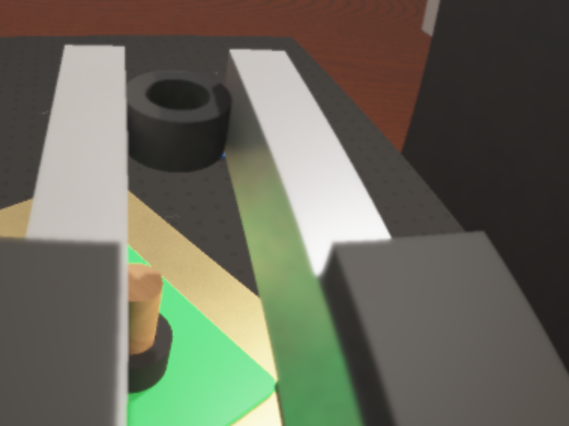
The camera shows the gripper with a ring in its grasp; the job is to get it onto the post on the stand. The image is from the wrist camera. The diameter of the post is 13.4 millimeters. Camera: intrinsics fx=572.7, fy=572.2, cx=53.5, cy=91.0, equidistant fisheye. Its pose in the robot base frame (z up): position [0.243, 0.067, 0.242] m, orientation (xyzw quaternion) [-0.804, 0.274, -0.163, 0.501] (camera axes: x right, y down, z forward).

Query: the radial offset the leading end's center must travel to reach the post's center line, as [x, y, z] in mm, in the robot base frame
[-10.7, -2.5, 0.0]

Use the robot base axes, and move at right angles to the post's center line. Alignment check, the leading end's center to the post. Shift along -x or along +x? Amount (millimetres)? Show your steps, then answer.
Move right ≈ -5.1 mm, along [0.65, -0.76, 0.00]
Move farther from the camera ≈ -9.8 mm, along [0.76, 0.65, 0.00]
x: -5.1 × 0.65 + -9.8 × 0.76 = -10.8 mm
Answer: 10.8 mm -x

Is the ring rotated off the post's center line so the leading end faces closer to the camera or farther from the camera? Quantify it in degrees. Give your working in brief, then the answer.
If it were straight, the ring would be seen about 59° from end-on
It's seen about 57° from end-on
Its back end leans 59 - 57 = 2° closer to the camera, so its leading end points farther from the camera
Answer: 2° farther

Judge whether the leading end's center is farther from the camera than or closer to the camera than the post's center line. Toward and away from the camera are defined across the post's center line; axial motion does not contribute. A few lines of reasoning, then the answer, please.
Leading end at [173, 143], post at [135, 281]
Gap along the axis ≈ 33.9 mm
Pushed straight on, it lands at [159, 256]
Its miss has a component of 27.2 px farther from the camera
Scale that way ≈ 2.77 px/mm
Offset = 27.2 / 2.77 = 9.8 mm
Answer: farther

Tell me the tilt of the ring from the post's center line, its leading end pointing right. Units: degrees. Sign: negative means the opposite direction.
0

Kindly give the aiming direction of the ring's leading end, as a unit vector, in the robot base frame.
[0.03, 0.01, -1.00]
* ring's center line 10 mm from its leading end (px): [177, 103]
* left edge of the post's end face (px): [108, 278]
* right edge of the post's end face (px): [163, 284]
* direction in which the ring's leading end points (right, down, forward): [0.03, 0.88, 0.47]
